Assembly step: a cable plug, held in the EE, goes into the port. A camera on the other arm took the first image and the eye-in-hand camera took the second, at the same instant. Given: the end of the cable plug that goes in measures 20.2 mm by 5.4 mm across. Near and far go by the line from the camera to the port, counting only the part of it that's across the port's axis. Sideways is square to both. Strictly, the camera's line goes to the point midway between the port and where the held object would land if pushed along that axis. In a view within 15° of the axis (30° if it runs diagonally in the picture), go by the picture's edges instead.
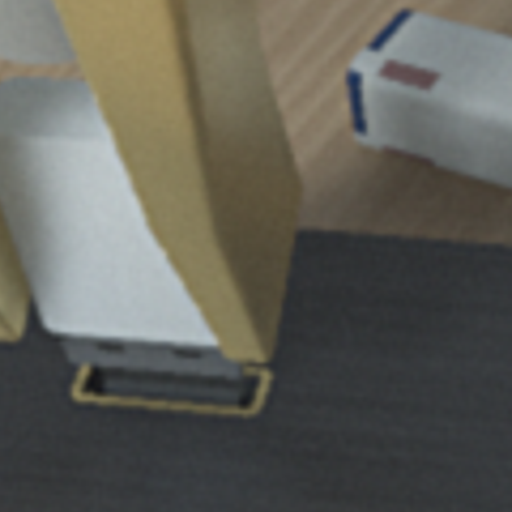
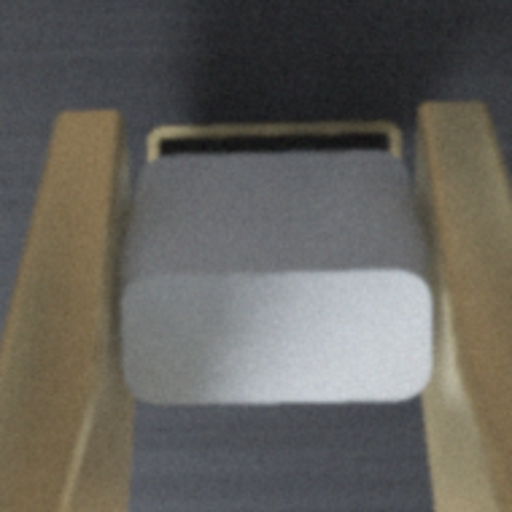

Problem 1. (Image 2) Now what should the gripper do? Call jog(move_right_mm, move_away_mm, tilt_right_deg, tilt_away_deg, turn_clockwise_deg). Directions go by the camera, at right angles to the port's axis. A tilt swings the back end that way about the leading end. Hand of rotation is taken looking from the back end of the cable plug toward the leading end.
jog(0.1, 0.0, 0, 0, 0)
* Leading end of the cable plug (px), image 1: (162, 355)
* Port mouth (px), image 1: (171, 384)
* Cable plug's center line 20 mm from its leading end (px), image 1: (121, 218)
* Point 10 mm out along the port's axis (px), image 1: (153, 321)
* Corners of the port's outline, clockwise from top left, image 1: (93, 359), (264, 374), (252, 409), (78, 394)
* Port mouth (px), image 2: (274, 165)
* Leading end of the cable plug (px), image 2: (273, 182)
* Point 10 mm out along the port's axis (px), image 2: (275, 202)
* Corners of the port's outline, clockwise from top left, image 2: (157, 136), (390, 131), (390, 193), (160, 198)
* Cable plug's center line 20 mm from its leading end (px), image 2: (274, 265)
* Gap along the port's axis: 5 mm
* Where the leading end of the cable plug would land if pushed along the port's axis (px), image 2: (272, 165)
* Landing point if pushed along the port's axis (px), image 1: (170, 384)
